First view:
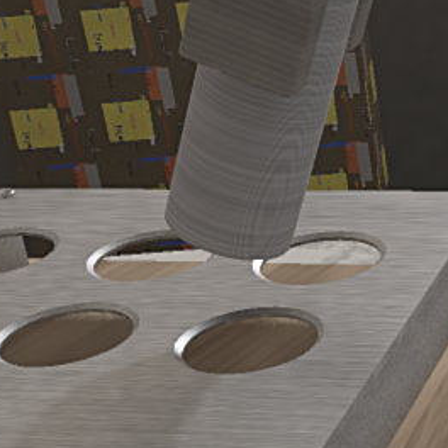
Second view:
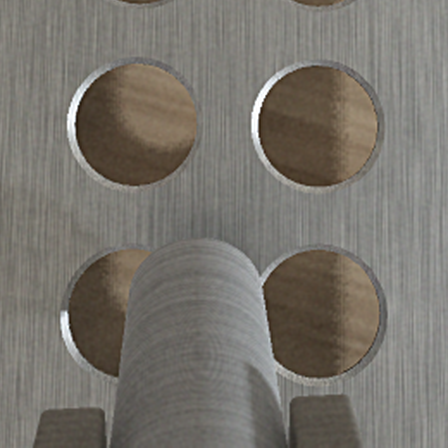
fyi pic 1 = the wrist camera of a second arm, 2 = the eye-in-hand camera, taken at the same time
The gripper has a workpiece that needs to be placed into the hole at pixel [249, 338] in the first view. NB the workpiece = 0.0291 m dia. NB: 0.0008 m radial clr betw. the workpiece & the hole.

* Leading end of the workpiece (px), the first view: [228, 227]
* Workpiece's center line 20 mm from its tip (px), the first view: [248, 149]
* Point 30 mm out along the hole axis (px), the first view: [225, 214]
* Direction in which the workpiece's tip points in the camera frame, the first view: [-0.33, 0.81, 0.48]
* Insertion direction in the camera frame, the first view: [0.07, 0.88, 0.48]
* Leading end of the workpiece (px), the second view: [196, 296]
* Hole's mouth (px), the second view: [130, 314]
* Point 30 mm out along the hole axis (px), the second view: [112, 348]
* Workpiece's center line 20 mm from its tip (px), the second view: [197, 358]
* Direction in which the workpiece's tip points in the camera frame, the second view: [-0.08, -0.28, 0.96]
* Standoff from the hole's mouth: 20.0 mm
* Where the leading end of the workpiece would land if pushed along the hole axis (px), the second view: [199, 279]
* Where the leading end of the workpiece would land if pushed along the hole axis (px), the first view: [244, 306]
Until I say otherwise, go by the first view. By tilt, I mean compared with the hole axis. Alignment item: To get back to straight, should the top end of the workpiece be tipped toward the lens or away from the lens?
The top end should be tipped 8° away from the lens.
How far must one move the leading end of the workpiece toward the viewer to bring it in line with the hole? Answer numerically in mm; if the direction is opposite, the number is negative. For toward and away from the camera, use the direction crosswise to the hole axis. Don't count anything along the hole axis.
+18.4
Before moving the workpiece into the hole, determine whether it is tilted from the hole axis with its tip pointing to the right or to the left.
Left
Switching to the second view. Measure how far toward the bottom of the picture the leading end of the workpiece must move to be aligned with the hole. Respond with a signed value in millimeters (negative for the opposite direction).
+8.1
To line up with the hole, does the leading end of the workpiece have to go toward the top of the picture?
No
